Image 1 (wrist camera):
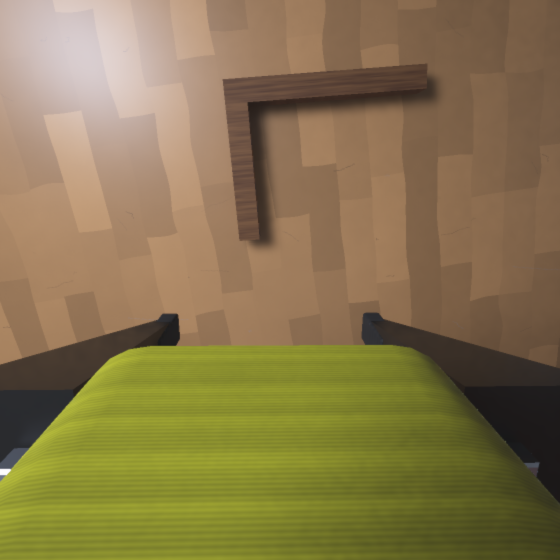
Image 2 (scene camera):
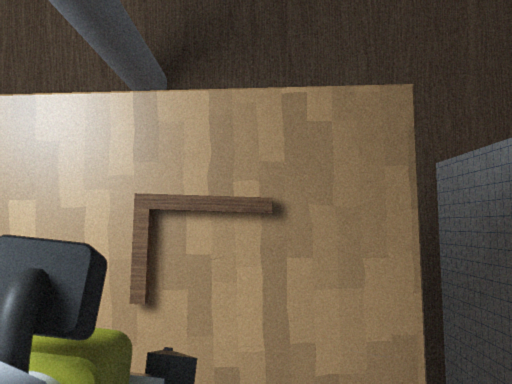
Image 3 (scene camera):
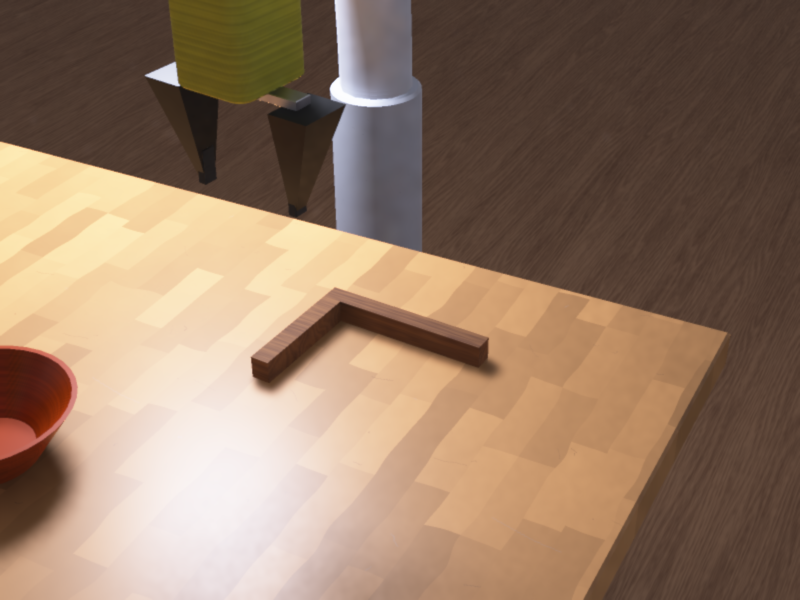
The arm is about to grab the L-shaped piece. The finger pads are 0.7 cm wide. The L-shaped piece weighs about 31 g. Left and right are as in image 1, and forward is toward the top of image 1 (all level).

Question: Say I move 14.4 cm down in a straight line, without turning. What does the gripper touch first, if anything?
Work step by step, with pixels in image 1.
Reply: Path of the gripper's tip: (271, 326) to (271, 249)
Height above the table: 14.9 cm to 0.5 cm
Nothing is in the way.
Answer: Nothing
